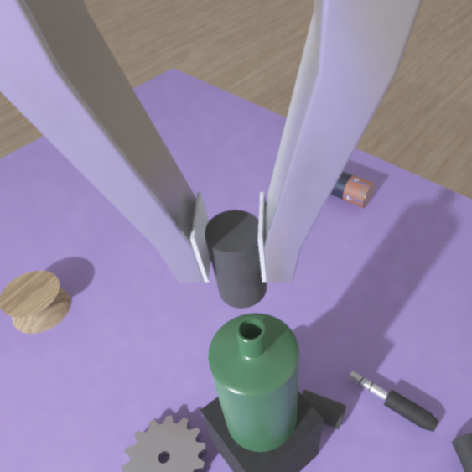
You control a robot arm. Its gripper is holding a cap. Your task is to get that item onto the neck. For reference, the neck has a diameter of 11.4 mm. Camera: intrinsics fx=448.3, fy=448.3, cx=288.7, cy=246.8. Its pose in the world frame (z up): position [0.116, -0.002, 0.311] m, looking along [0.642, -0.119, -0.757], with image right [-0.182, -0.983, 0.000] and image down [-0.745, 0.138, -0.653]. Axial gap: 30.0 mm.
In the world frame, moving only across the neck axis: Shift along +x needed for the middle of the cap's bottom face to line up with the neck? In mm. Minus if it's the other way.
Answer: 1.6

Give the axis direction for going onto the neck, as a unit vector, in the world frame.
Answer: [0.00, 0.00, -1.00]

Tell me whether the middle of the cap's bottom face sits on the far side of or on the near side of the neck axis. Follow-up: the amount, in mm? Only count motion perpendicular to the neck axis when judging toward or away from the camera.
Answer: 1.7 mm to the near side

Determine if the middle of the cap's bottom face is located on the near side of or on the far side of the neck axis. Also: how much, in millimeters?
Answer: 1.7 mm to the near side

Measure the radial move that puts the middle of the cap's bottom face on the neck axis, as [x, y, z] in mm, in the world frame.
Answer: [1.6, -0.9, 0.0]

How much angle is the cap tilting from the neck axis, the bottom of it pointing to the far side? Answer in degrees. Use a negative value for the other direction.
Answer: 2

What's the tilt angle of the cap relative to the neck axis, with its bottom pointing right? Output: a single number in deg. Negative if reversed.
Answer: 1

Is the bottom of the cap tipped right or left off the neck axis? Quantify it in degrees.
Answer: 1 degree right
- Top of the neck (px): (250,328)
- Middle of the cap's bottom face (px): (243,288)
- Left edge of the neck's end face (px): (236,331)
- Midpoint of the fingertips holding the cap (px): (237,259)
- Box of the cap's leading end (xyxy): [219, 268, 267, 308]
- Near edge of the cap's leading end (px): (245,308)
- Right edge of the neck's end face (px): (265,326)
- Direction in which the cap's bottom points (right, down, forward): [0.02, 0.63, 0.78]
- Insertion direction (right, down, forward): [0.00, 0.65, 0.76]
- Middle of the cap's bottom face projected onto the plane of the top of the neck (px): (249,332)
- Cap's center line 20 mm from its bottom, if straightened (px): (238,250)
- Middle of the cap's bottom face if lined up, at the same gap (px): (245,283)
